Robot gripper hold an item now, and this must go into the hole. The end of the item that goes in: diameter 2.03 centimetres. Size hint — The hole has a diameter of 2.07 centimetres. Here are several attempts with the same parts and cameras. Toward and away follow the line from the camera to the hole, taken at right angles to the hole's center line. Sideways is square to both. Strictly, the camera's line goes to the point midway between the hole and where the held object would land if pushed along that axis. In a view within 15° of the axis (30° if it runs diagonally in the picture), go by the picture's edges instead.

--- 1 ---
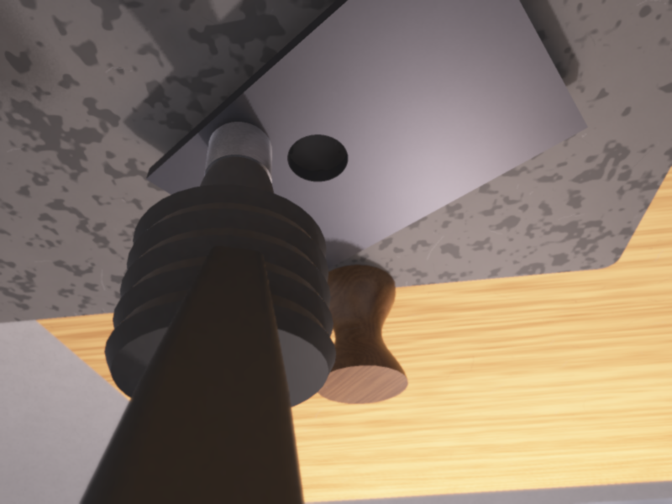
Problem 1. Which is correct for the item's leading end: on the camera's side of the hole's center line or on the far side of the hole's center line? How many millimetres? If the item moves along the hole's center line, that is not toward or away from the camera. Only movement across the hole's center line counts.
Camera's side, 2.9 mm
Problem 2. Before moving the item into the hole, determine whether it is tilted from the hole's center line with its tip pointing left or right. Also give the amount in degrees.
Left, 2.8°
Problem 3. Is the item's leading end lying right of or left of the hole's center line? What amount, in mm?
Left, 25.7 mm
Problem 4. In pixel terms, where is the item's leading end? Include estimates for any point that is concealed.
[240, 146]
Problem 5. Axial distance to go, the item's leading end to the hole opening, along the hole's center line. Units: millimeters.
0.7 mm

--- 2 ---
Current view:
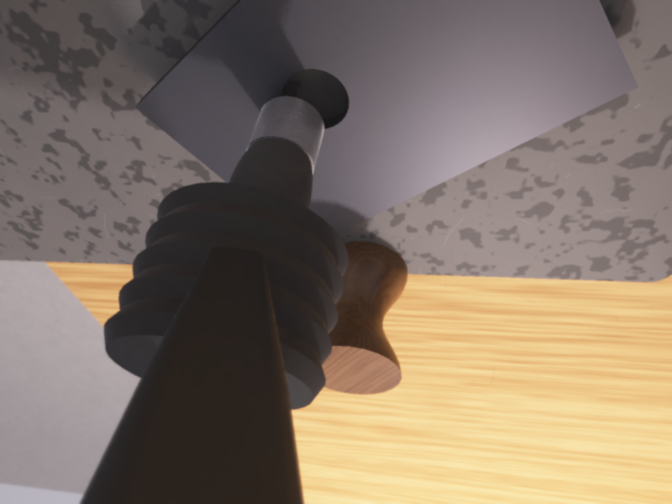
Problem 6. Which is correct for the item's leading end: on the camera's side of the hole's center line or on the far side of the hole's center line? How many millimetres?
Far side, 7.3 mm
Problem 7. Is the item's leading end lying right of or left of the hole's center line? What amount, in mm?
Left, 4.6 mm
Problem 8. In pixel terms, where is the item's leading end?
[292, 121]
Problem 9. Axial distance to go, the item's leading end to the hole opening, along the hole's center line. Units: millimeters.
3.7 mm

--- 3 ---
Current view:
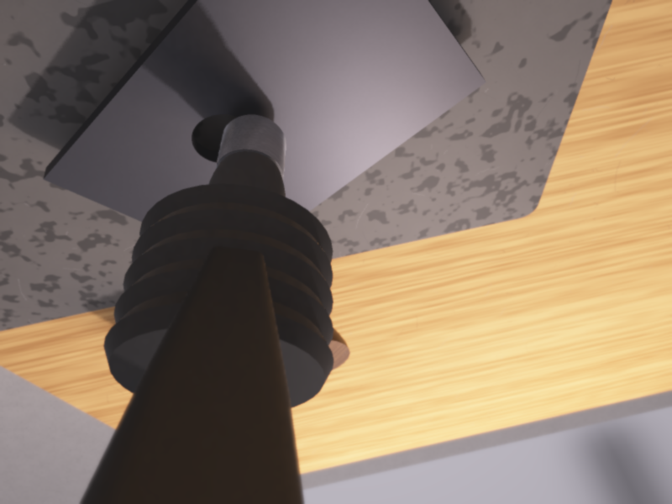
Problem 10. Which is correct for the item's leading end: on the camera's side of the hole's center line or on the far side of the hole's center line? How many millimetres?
Camera's side, 3.1 mm
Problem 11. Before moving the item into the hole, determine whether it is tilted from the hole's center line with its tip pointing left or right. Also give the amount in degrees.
Right, 10.1°
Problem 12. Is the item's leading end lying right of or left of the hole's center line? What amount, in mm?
Right, 9.9 mm
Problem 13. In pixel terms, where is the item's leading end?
[254, 139]
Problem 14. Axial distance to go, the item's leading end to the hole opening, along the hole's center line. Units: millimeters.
4.3 mm

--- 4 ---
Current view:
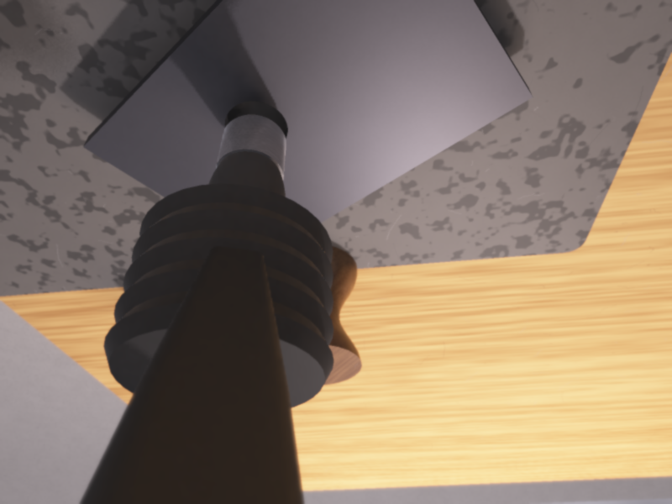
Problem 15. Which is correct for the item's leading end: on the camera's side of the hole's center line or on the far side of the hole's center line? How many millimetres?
0.0 mm
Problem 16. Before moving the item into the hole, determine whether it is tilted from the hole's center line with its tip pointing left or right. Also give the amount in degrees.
0.0°
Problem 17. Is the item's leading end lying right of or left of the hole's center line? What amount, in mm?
0.0 mm
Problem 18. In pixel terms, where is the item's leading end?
[254, 139]
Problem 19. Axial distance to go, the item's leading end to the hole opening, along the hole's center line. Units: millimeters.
6.0 mm

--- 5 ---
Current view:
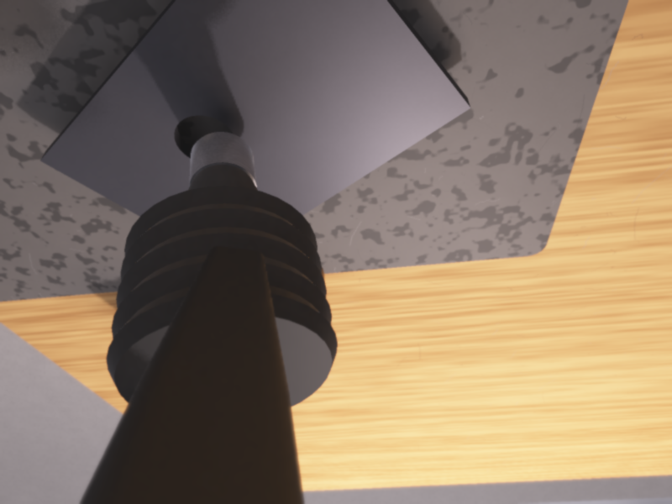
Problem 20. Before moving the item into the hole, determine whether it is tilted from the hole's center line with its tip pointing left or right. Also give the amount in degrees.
Left, 7.2°
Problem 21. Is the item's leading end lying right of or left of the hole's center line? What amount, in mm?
Right, 6.5 mm
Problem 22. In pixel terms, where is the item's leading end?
[222, 157]
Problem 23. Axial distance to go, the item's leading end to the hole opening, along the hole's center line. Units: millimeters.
8.0 mm

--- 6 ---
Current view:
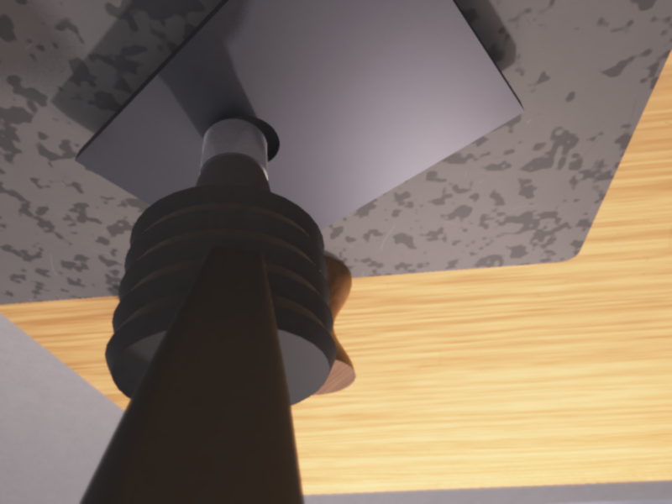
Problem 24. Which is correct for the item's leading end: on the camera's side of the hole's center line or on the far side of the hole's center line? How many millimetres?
Camera's side, 0.2 mm
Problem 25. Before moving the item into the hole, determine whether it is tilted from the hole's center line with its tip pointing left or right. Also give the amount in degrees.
Left, 4.8°
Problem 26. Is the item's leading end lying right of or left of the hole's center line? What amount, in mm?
Left, 3.9 mm
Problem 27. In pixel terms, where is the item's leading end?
[235, 143]
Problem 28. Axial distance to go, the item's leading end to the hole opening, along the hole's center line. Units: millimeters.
2.5 mm

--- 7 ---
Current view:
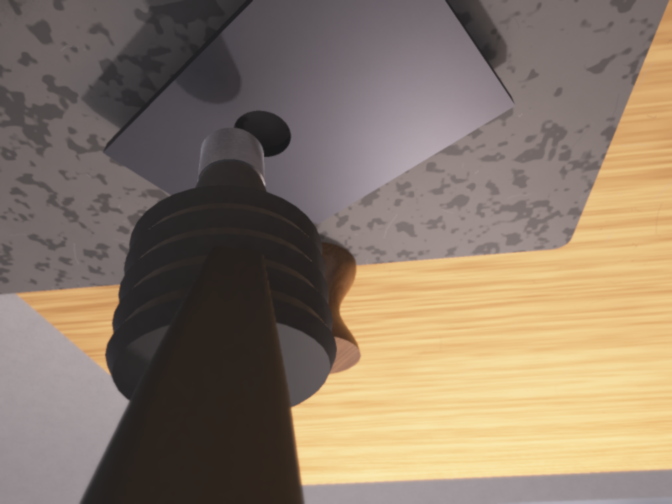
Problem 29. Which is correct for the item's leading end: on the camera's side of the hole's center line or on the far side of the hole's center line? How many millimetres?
Camera's side, 3.4 mm
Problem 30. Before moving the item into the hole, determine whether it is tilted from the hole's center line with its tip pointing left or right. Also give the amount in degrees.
Left, 5.3°
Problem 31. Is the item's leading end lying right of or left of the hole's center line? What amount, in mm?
Left, 8.9 mm
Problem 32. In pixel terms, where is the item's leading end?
[232, 152]
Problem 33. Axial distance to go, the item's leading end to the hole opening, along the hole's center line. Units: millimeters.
16.4 mm
